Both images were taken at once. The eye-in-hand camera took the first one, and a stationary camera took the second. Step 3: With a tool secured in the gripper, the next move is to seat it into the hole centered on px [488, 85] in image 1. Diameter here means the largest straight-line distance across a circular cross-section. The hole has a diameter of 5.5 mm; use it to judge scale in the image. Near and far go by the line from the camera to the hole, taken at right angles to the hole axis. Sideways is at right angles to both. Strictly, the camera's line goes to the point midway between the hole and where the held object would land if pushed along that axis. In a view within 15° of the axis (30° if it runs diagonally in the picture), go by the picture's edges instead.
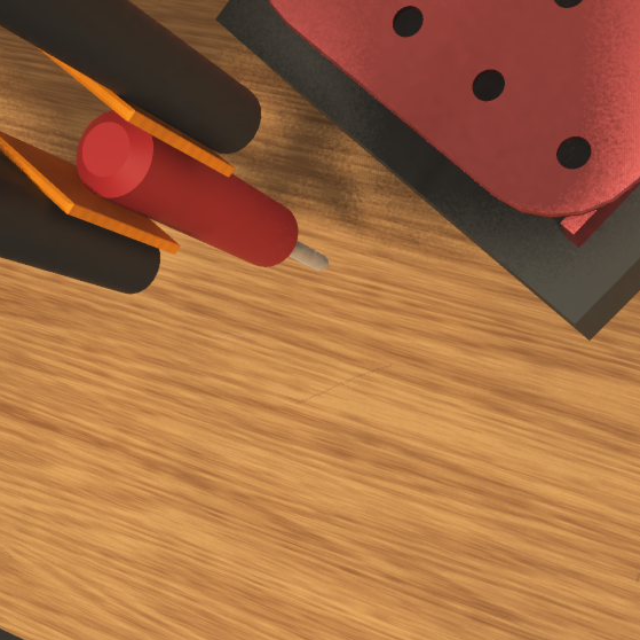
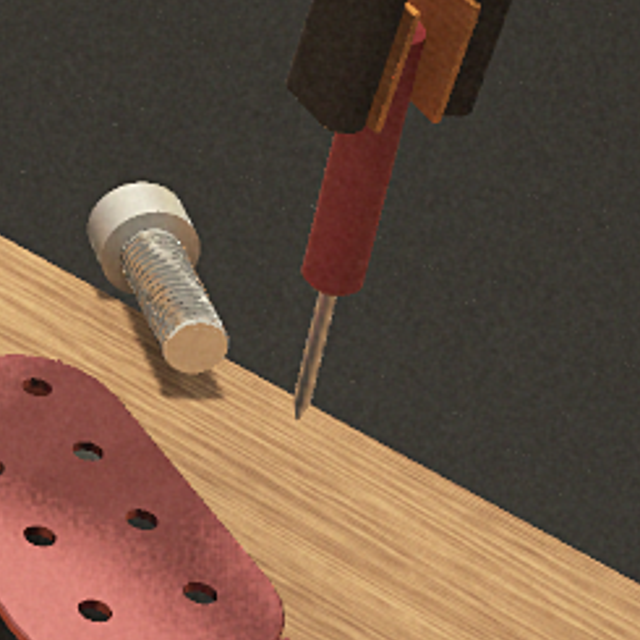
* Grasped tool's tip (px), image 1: [327, 266]
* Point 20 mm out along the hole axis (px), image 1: [472, 51]
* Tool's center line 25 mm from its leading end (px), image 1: [282, 242]
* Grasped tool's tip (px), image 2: [297, 420]
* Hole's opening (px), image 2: [87, 451]
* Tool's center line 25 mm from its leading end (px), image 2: [324, 308]
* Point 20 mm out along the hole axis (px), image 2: [103, 356]
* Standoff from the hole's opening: 0.2 mm
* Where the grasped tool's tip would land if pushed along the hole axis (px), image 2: [296, 420]
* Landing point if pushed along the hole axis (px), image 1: [328, 266]
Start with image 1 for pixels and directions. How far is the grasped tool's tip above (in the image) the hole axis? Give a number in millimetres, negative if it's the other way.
-30.1
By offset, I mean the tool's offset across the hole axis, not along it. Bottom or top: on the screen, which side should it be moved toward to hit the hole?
top
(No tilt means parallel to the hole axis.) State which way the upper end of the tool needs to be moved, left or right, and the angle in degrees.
Right, 2 degrees
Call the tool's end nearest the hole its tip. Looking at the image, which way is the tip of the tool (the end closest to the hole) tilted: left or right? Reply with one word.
right
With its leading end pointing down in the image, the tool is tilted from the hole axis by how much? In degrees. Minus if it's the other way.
3
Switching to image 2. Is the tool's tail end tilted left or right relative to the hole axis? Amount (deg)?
2 degrees right
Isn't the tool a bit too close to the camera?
No
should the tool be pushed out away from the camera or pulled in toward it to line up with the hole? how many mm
pulled in toward the camera, 23.8 mm
